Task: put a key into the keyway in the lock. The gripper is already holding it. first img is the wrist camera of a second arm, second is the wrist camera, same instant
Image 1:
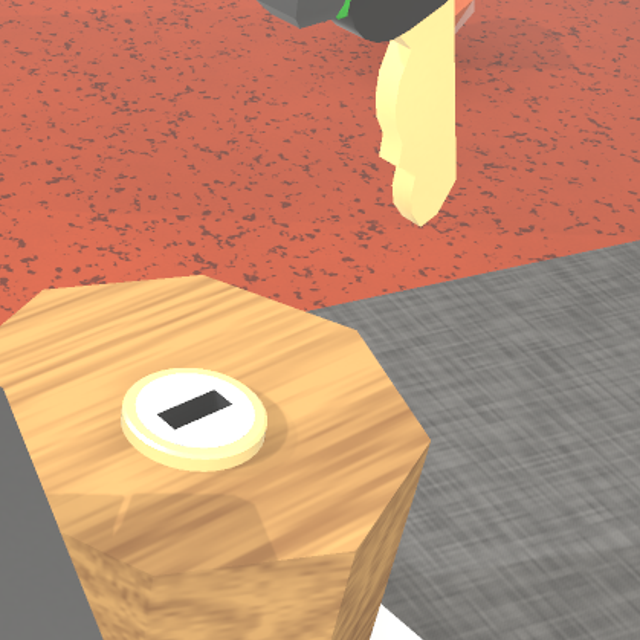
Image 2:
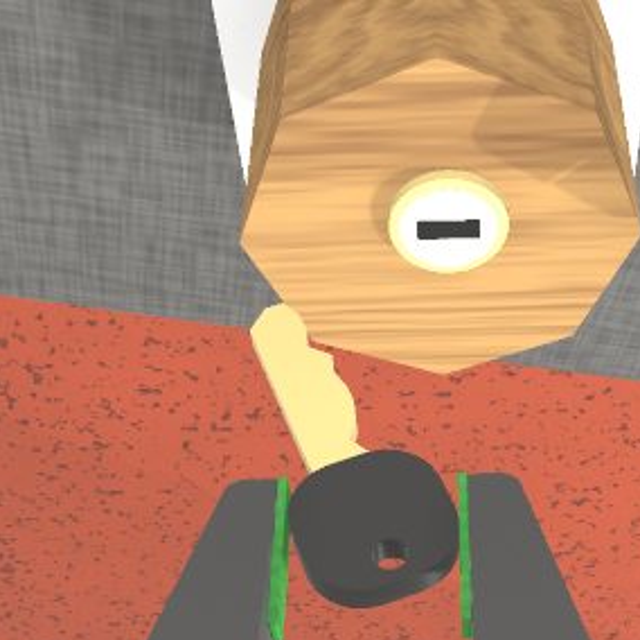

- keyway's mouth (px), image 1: (194, 409)
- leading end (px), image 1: (419, 214)
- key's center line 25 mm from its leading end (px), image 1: (412, 35)
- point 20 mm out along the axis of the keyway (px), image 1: (215, 269)
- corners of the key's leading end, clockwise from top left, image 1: (402, 215), (418, 203), (437, 214), (420, 226)
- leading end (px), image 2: (275, 313)
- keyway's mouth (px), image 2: (448, 229)
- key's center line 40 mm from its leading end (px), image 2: (383, 547)
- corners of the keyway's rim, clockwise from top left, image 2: (416, 220), (480, 219), (479, 238), (417, 239)
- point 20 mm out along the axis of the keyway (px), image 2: (451, 329)
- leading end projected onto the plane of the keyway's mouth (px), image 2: (286, 190)
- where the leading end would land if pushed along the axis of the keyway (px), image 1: (375, 381)
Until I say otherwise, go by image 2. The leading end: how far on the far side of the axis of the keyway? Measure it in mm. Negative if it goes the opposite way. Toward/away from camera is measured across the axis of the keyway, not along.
-5.6
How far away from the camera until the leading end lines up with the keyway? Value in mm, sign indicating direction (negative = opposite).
+5.6
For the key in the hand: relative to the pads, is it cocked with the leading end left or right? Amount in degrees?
left, 21 degrees
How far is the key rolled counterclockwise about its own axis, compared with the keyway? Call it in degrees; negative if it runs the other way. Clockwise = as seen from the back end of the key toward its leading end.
0
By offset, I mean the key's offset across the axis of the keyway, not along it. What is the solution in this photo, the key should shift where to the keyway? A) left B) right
B
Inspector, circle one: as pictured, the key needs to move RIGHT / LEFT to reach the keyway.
Right
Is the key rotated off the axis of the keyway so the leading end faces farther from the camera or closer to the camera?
farther
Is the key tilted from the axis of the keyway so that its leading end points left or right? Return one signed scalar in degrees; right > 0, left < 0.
-21
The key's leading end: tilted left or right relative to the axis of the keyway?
left
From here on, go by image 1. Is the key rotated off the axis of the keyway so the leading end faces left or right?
right
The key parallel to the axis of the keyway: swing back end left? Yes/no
no
